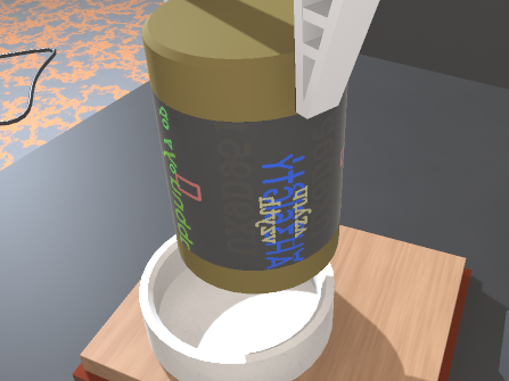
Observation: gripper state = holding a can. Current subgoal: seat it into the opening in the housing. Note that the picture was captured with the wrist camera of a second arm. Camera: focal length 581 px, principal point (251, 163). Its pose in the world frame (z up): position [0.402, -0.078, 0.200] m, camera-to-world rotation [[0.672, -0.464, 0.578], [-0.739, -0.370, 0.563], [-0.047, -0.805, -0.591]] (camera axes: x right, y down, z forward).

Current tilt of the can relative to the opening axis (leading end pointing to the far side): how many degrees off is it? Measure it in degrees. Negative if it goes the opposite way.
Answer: 0.0

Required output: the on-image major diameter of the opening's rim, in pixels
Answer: 170 px

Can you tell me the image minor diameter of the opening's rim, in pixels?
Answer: 127 px

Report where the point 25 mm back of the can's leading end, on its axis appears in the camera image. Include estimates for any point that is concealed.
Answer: (255, 187)

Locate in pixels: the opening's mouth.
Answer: (236, 279)

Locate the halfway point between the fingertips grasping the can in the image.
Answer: (246, 65)

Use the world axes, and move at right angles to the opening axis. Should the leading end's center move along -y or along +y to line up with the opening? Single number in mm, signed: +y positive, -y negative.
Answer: 4.4

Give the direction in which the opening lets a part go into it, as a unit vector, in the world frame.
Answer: [0.00, 0.00, -1.00]

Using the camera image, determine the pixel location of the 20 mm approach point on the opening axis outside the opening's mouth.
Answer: (233, 244)

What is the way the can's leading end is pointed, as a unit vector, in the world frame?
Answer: [0.00, 0.00, -1.00]

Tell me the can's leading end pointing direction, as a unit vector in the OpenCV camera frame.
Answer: [0.05, 0.81, 0.59]

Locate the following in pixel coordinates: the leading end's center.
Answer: (258, 235)

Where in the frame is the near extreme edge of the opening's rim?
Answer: (240, 350)

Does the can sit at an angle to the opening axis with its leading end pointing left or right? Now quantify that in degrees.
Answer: 0.0°

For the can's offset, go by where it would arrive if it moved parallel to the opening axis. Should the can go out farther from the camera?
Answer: No

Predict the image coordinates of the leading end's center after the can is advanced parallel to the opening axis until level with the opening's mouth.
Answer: (260, 271)

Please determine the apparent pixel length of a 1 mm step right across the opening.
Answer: 2.4

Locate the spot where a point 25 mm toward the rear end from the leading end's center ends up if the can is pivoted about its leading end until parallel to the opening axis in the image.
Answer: (255, 187)
